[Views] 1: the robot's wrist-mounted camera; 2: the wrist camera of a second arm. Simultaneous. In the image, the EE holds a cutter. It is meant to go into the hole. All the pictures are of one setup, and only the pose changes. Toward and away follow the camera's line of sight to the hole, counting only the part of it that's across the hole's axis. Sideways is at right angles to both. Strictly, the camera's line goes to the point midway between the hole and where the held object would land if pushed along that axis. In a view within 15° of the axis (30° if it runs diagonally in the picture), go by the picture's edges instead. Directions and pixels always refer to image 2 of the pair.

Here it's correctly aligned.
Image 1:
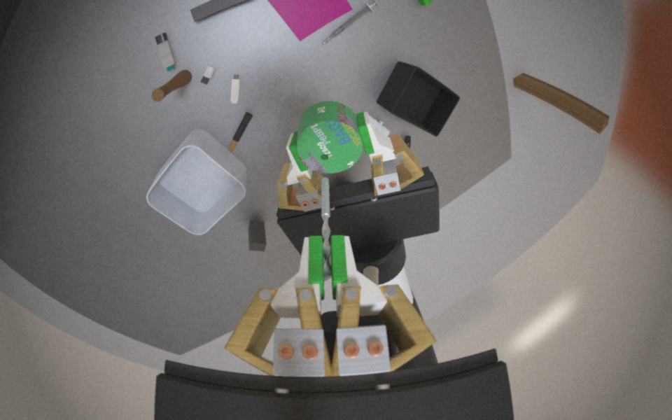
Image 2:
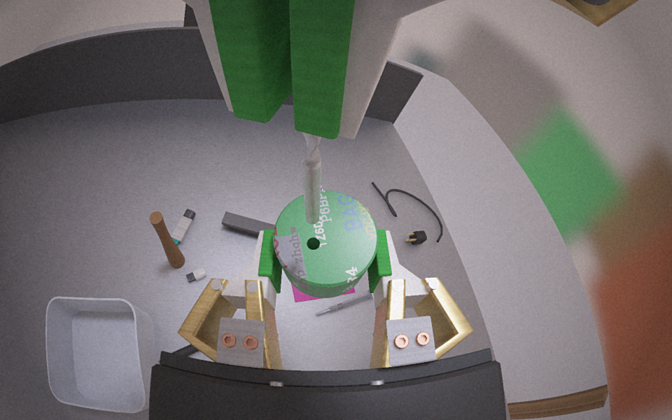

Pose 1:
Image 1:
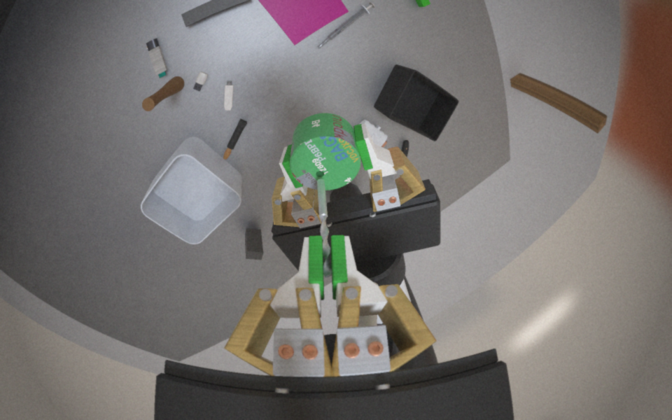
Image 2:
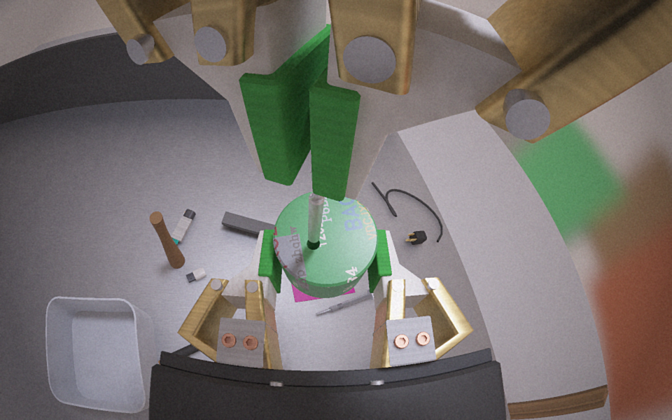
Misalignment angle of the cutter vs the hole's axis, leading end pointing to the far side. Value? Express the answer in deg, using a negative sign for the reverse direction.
0
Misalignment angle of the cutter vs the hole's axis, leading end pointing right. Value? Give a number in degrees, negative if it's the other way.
-2
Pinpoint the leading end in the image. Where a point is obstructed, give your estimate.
(313, 237)
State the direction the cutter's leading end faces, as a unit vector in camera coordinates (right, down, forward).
[-0.11, 0.48, 0.87]

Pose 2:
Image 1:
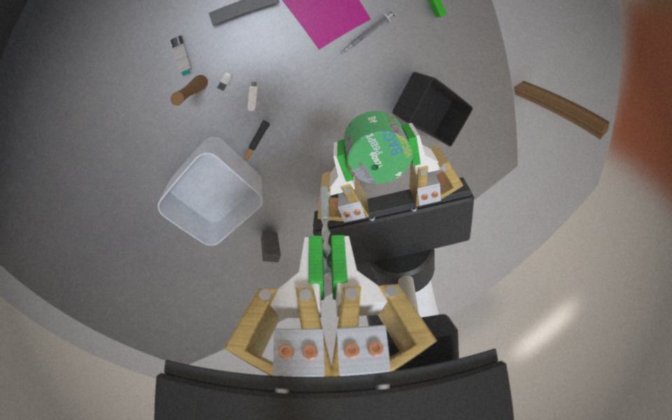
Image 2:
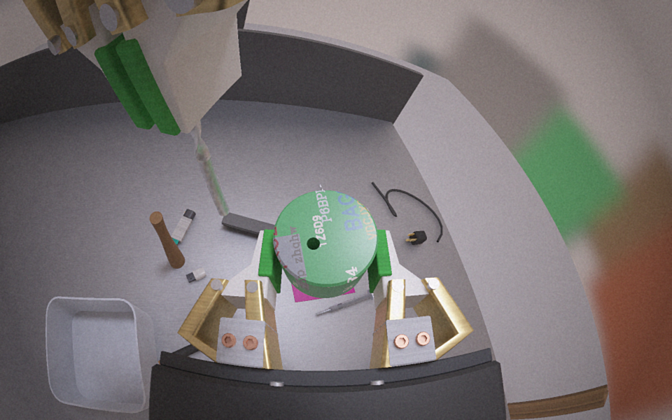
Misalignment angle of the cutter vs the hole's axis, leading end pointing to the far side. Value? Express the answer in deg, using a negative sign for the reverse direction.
-4
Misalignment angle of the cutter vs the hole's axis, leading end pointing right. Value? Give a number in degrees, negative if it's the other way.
-5
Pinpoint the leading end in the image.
(224, 211)
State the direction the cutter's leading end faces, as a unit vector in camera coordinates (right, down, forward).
[-0.12, 0.57, 0.82]

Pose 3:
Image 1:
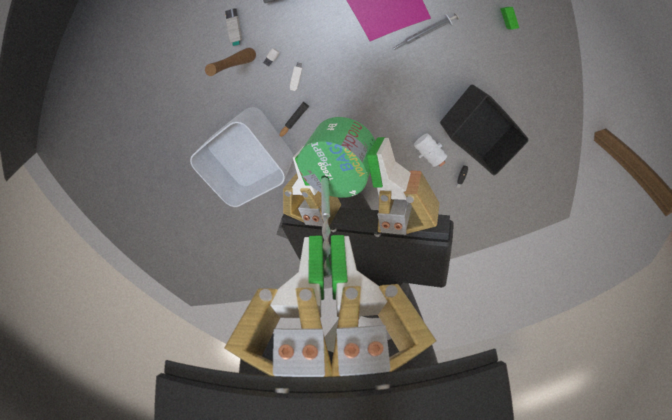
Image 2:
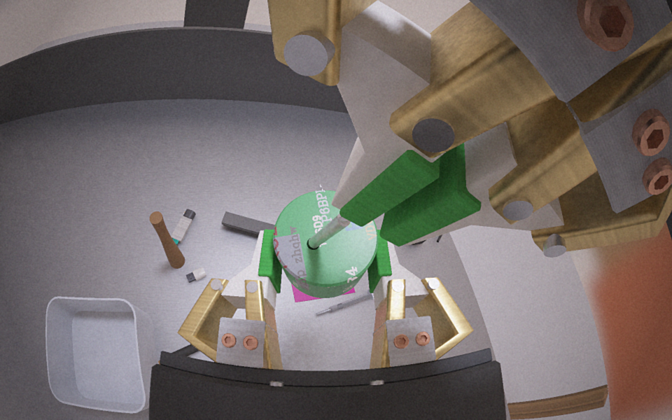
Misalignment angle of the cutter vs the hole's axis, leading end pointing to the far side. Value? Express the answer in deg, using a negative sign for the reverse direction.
+7
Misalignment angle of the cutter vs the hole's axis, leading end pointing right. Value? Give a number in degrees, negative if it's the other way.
-20
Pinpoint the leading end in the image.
(313, 242)
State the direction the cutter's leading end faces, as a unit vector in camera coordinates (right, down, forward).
[-0.41, 0.36, 0.84]

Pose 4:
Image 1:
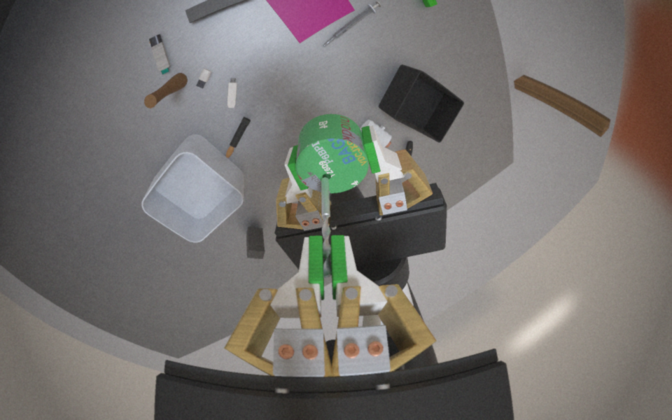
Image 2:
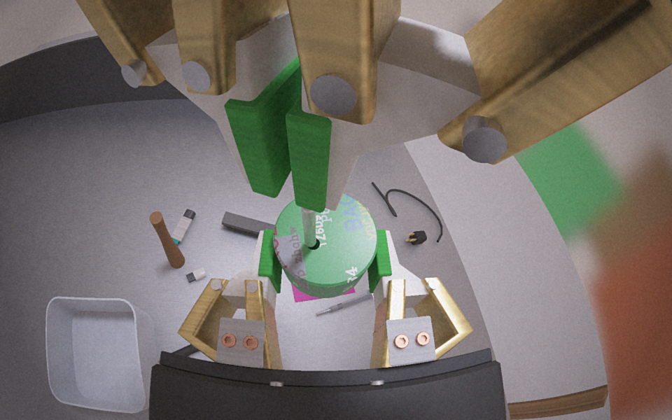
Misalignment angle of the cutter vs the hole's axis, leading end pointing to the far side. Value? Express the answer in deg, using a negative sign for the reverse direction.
0
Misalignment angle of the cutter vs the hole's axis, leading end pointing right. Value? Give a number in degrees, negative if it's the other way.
0
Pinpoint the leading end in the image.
(310, 242)
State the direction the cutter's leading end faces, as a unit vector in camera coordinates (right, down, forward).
[-0.07, 0.48, 0.87]

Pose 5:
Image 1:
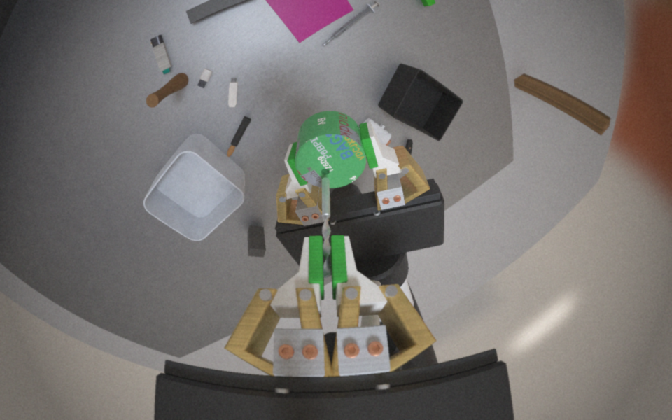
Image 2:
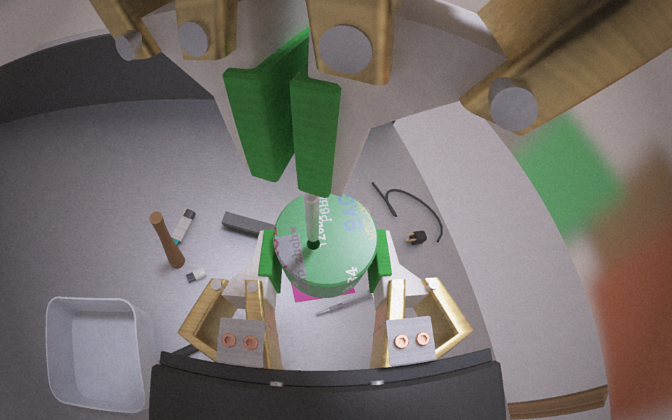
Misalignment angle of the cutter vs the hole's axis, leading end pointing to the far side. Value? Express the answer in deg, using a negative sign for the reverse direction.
0
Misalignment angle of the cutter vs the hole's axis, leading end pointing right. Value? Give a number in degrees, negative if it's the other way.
0
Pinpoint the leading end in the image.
(313, 236)
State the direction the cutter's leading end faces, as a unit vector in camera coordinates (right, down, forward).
[-0.07, 0.48, 0.87]
